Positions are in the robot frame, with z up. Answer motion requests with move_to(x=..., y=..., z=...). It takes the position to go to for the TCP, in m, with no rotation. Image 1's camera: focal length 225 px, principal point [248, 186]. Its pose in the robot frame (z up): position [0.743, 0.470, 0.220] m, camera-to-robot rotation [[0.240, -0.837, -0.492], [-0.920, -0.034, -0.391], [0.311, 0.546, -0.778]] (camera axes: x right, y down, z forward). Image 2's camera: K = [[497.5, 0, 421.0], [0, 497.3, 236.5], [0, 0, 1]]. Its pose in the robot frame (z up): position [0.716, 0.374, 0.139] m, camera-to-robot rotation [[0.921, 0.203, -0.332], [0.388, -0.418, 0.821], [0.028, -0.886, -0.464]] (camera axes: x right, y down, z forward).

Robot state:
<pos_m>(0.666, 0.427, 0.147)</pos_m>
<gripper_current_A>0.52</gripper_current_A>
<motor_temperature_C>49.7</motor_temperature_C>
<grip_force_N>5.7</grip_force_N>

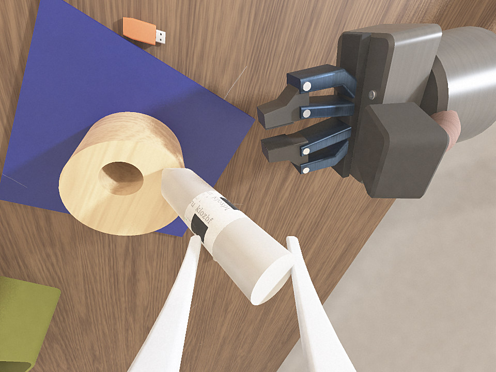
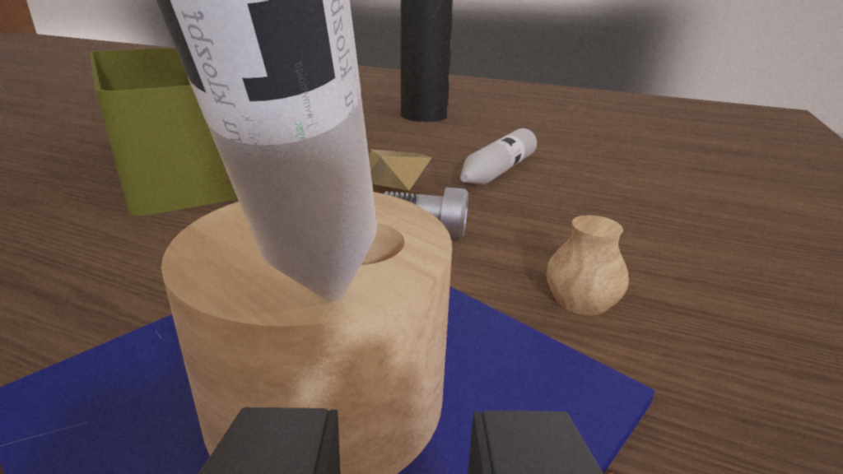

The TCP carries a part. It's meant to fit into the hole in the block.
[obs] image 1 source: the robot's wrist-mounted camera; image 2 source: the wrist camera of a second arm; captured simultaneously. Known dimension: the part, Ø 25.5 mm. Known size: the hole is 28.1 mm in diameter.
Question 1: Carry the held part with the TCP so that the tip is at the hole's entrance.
move_to(x=0.657, y=0.456, z=0.145)

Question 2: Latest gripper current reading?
0.52 A
